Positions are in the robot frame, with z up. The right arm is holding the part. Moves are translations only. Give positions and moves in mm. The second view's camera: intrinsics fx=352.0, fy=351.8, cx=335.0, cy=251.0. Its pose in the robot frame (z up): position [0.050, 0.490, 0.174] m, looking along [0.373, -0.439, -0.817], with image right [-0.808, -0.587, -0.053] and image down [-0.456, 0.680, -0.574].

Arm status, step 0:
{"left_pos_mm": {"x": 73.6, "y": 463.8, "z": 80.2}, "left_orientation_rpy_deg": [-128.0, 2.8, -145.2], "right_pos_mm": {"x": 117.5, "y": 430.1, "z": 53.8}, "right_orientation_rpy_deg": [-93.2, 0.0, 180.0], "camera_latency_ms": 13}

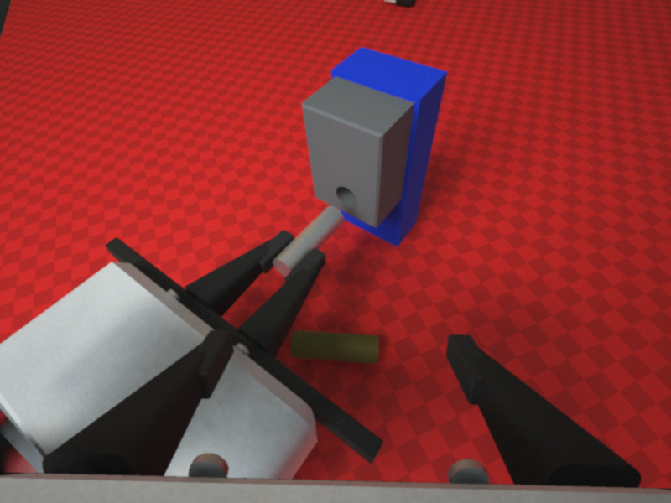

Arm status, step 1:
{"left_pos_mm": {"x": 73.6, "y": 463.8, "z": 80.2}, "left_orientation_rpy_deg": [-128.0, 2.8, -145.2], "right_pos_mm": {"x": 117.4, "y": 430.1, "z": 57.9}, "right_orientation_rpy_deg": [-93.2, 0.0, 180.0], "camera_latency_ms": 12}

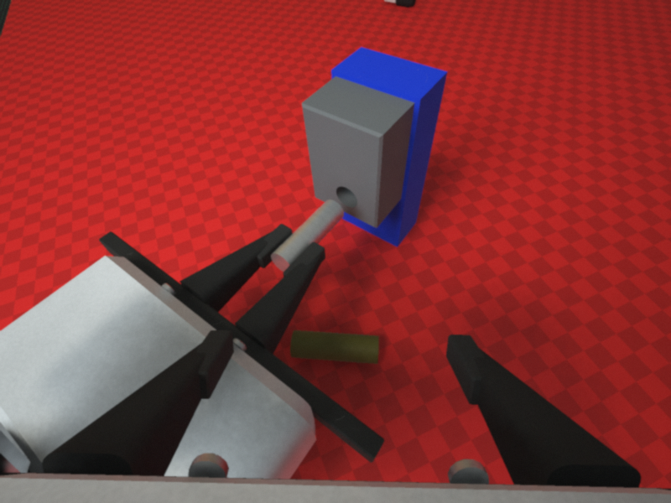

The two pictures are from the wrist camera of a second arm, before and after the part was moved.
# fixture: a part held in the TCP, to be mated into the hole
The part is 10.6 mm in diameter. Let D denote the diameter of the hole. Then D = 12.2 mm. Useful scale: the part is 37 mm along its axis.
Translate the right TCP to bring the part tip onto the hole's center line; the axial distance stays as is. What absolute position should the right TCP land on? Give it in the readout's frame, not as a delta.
{"x": 118.0, "y": 430.1, "z": 56.4}
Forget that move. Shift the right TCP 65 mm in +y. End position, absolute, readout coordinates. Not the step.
{"x": 117.4, "y": 495.1, "z": 57.9}
